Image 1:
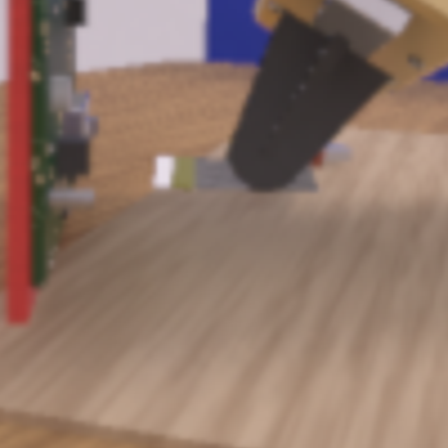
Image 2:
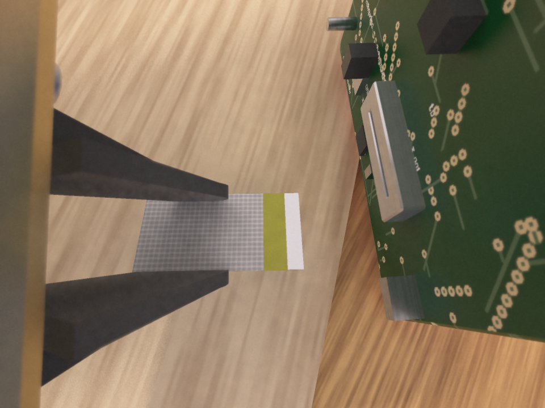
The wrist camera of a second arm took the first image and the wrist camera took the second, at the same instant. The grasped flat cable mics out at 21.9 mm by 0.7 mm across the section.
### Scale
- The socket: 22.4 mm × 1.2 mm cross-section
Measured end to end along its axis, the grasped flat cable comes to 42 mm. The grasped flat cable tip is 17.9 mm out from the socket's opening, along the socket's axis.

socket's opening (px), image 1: (87, 120)
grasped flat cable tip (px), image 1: (156, 171)
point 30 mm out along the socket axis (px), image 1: (207, 123)
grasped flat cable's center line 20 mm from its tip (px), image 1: (231, 173)
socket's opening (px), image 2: (377, 151)
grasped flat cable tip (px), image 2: (300, 229)
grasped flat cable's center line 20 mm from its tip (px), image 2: (225, 230)
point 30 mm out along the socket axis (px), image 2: (250, 158)
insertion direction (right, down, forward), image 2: [1.00, -0.06, 0.06]
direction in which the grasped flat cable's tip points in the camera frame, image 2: [1.00, -0.01, 0.04]
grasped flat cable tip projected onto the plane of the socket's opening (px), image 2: (366, 224)
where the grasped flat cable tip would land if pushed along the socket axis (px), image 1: (89, 170)

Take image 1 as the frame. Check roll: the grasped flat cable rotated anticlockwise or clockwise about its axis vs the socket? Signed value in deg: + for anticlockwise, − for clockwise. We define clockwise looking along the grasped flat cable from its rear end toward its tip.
+10

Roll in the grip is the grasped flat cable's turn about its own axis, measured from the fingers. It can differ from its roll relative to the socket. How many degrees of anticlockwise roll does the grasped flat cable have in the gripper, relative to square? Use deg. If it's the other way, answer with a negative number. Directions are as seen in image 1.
+23

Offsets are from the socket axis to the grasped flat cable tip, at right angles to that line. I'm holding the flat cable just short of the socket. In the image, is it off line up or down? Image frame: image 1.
down

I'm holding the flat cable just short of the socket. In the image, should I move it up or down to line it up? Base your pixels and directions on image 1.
up

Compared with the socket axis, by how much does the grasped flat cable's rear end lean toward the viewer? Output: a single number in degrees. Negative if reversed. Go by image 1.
+3

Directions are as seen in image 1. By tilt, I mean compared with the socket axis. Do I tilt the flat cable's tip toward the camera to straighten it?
Yes.

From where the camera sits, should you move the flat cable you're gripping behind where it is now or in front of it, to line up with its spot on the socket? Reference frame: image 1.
In front

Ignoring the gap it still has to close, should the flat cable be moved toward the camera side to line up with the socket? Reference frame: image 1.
Yes

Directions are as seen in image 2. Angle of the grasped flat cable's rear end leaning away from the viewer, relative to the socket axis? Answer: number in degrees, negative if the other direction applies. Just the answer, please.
+1

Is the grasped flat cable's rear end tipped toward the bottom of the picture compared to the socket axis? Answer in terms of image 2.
no

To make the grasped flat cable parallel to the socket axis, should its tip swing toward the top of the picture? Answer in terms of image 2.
yes

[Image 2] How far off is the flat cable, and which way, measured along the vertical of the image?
18.3 mm toward the bottom

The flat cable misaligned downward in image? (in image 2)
Yes
